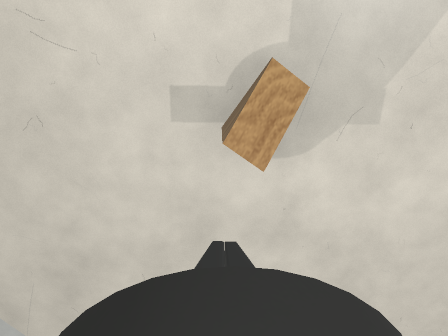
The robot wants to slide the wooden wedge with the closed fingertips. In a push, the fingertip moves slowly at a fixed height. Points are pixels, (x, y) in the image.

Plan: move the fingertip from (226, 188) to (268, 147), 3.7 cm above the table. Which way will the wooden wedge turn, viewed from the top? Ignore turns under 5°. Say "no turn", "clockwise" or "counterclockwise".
counterclockwise
